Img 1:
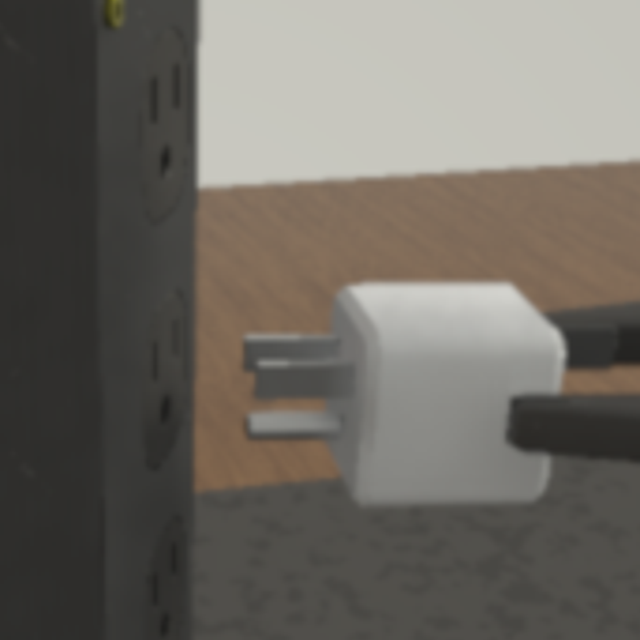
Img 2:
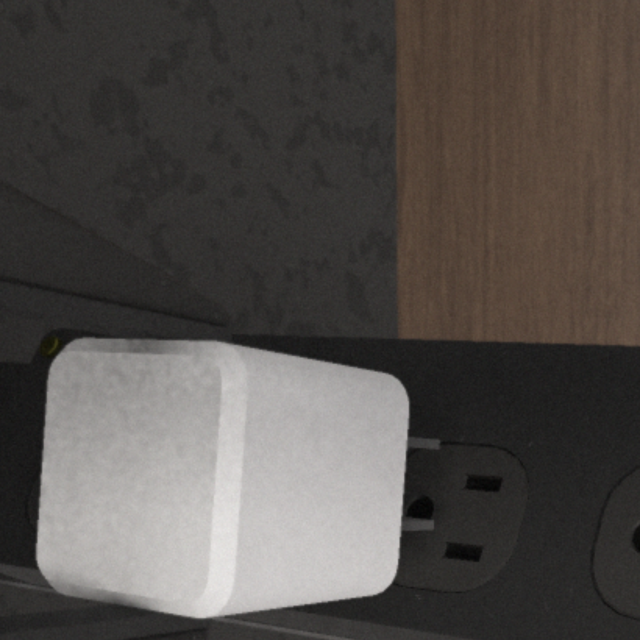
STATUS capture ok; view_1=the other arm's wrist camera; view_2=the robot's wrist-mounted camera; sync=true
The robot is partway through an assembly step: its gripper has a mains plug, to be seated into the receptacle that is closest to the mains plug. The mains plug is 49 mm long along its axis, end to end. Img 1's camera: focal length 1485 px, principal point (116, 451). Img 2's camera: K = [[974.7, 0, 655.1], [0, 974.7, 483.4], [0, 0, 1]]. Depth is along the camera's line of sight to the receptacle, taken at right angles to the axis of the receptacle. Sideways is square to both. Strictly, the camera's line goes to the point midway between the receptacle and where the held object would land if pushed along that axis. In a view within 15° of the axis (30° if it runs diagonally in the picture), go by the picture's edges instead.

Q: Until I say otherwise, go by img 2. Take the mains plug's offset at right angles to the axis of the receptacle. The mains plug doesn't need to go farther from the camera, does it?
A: No, it doesn't.

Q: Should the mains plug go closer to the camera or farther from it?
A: Closer

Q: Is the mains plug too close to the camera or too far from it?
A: Too far

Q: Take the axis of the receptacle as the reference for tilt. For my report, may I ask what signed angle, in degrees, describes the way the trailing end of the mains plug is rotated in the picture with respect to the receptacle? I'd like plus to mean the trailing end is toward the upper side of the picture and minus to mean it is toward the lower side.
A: -20°
